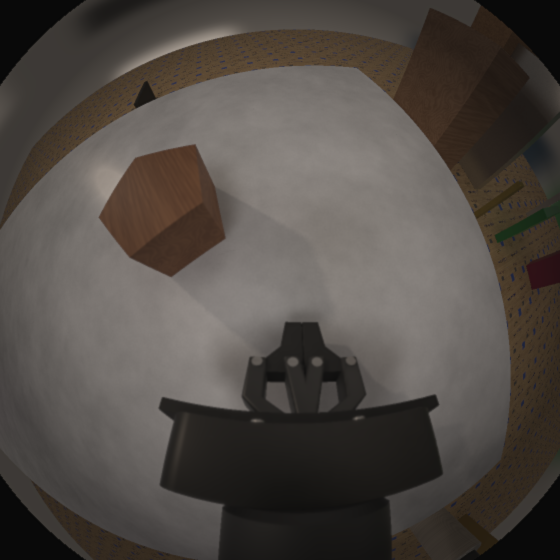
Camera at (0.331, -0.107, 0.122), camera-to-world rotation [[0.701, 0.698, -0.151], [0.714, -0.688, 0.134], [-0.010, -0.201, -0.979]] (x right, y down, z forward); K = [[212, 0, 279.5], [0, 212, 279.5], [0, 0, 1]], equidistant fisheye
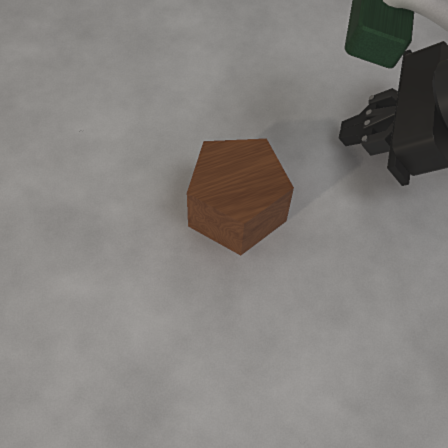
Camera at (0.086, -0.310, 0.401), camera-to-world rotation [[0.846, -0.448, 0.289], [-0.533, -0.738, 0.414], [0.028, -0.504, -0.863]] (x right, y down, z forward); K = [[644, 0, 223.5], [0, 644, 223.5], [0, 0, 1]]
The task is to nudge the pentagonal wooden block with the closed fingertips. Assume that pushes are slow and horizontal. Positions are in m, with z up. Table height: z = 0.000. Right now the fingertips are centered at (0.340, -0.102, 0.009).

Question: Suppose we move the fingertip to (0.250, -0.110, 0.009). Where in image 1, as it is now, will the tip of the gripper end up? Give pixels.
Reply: (187, 230)

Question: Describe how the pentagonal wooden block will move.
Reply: It slides along with almost no turn.

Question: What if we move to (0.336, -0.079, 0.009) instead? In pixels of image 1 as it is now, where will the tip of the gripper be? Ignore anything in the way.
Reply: (324, 292)
